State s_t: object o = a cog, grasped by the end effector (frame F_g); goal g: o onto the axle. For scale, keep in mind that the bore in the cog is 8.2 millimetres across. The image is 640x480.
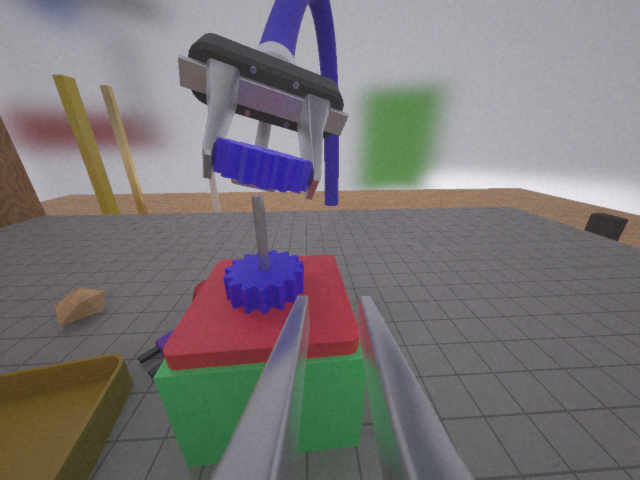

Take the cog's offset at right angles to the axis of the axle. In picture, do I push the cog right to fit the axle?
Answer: No

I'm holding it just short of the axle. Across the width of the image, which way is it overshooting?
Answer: To the right.

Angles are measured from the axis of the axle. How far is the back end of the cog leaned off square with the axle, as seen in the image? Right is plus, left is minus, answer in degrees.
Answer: 15°

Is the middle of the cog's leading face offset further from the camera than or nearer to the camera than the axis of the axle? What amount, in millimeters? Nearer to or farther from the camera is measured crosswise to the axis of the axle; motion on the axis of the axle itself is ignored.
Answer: Unclear from this view: somewhere between 9.0 mm nearer and 3.0 mm further. A closer look or another angle would help.
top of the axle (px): (257, 195)
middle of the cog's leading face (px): (262, 179)
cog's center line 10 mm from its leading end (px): (265, 162)
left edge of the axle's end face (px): (251, 195)
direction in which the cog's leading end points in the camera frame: [-0.26, 0.92, 0.31]
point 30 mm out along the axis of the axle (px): (251, 140)
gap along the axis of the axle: 8.9 mm
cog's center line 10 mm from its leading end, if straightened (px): (260, 161)
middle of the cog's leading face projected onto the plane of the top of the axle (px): (263, 194)
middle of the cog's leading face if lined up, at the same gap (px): (255, 180)
